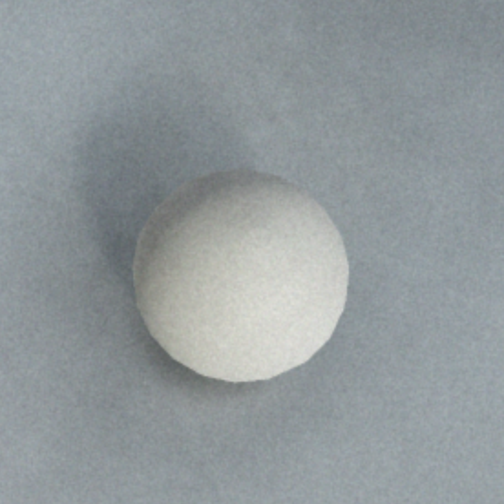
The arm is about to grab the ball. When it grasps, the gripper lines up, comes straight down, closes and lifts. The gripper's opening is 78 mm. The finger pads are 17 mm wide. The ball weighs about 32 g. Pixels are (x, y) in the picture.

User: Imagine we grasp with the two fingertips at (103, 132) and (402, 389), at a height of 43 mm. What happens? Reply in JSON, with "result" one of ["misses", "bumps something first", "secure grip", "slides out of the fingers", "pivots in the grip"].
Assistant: {"result": "slides out of the fingers"}
